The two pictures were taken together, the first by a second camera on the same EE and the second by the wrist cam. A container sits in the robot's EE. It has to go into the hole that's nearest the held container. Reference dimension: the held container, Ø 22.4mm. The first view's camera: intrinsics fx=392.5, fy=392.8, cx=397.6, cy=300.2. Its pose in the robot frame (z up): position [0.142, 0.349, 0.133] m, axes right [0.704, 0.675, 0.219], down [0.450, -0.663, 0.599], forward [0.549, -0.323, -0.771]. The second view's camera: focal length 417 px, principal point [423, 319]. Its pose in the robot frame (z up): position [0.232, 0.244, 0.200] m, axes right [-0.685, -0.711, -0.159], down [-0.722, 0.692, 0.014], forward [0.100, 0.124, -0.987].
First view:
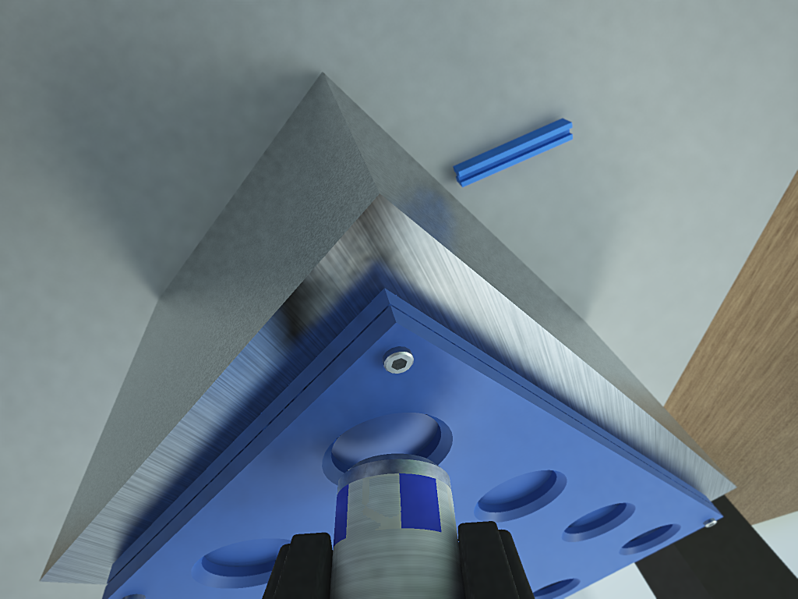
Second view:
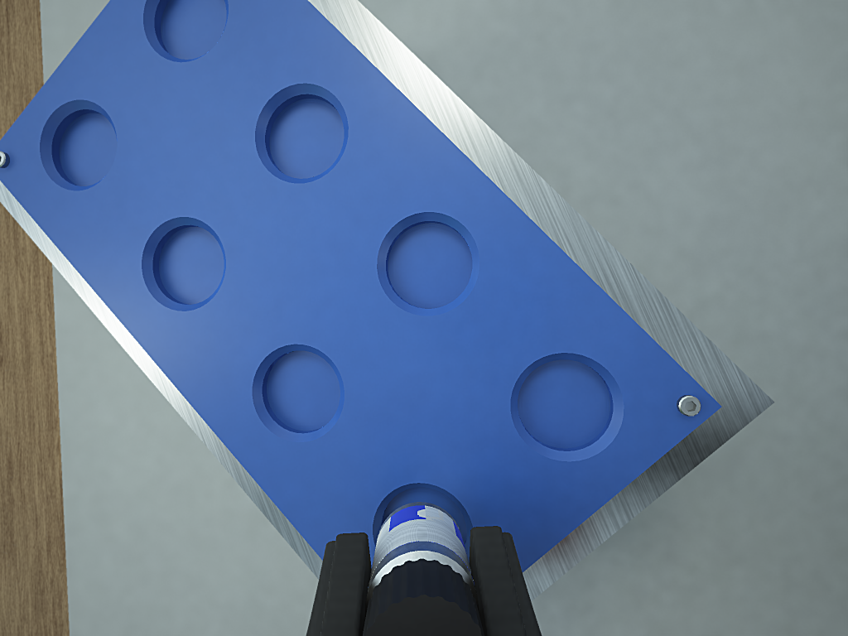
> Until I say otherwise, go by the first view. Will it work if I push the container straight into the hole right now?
Not yet. Tilt the container's back end 11° right and 5° towards the camera, pivoting on its leading end. Then slide it straight in.
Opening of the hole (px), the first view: [389, 455]
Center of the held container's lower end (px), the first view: [393, 474]
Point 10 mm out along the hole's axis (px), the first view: [399, 501]
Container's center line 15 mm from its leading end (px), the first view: [396, 559]
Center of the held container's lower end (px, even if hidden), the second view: [419, 542]
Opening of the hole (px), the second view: [422, 534]
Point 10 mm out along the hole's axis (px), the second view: [415, 554]
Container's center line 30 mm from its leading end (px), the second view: [422, 614]
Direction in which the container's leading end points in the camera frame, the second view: [-0.02, 0.07, 1.00]
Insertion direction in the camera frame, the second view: [0.16, -0.01, 0.99]
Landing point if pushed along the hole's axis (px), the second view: [422, 534]
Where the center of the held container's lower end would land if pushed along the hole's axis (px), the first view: [389, 455]
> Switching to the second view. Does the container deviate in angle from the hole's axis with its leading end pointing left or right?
Left
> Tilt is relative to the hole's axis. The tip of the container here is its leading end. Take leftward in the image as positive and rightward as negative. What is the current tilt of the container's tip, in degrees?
9°
